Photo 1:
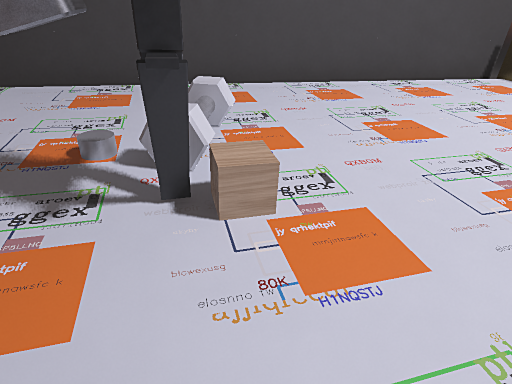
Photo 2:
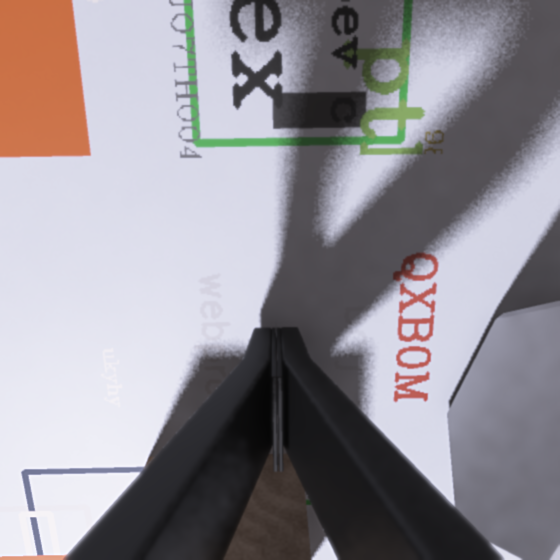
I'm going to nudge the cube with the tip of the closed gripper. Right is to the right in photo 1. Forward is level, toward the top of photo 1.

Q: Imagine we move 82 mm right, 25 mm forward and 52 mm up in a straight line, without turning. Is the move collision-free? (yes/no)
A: no
